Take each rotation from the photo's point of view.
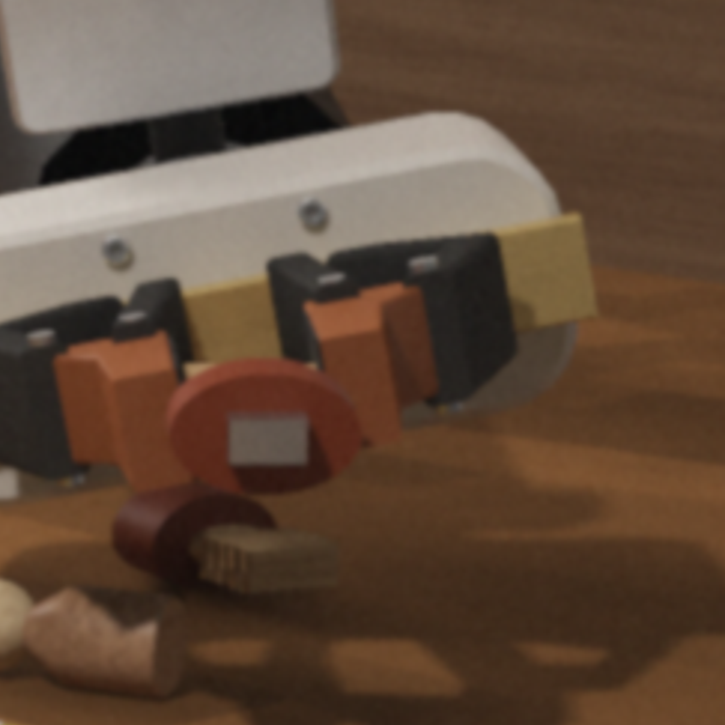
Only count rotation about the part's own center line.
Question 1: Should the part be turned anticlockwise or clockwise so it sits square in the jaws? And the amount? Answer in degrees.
11° anticlockwise
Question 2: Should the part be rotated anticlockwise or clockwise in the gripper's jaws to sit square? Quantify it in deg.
11° anticlockwise
